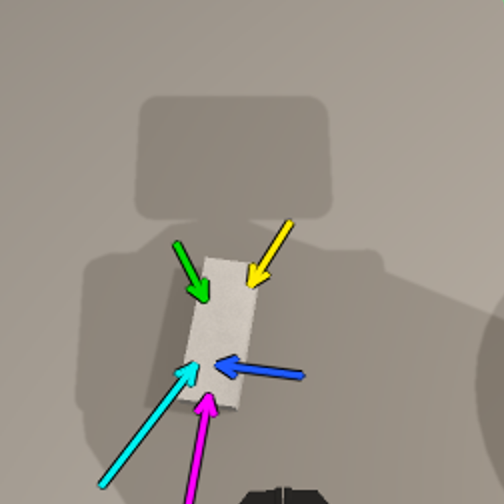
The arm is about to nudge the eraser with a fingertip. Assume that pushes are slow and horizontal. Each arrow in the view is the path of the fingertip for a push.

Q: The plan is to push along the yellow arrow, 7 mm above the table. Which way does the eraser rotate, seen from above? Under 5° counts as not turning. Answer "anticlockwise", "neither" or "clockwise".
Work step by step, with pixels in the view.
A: The push goes from [289, 223] to [251, 283].
In the view, it goes mostly down.
The center of mass is at [221, 332].
The push's line passes through the center of mass.
Pushing down, through the center of mass, slides it with almost no turn.
Answer: neither
